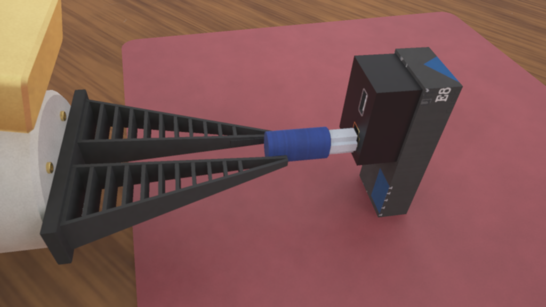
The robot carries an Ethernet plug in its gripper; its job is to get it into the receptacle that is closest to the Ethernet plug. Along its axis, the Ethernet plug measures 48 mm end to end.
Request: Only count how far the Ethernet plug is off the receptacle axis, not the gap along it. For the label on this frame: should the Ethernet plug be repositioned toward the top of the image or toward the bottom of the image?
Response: Top
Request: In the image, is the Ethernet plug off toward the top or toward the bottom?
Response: Bottom
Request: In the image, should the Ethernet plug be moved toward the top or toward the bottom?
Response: Top
